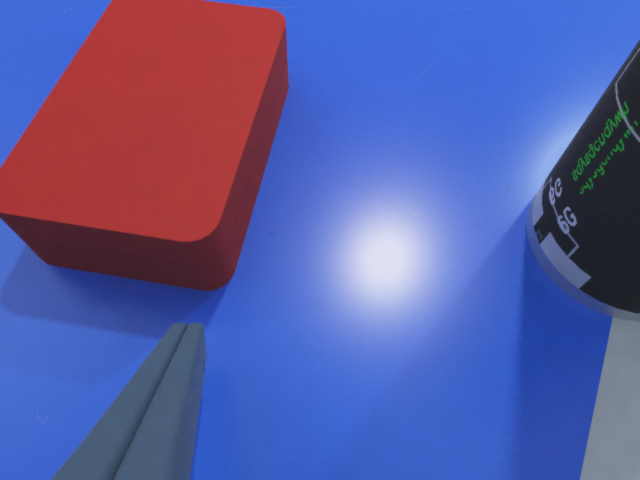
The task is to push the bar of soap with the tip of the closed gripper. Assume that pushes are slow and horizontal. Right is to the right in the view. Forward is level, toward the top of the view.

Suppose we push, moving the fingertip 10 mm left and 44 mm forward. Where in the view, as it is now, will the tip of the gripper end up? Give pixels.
(177, 189)

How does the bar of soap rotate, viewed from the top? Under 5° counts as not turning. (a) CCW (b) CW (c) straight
c

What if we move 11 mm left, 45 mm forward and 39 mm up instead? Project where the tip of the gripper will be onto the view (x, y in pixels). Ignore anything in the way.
(127, 77)

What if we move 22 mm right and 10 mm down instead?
(285, 352)

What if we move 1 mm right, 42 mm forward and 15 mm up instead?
(205, 162)

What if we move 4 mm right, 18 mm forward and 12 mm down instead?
(224, 290)

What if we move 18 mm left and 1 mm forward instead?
(114, 334)

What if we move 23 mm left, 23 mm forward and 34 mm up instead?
(56, 168)
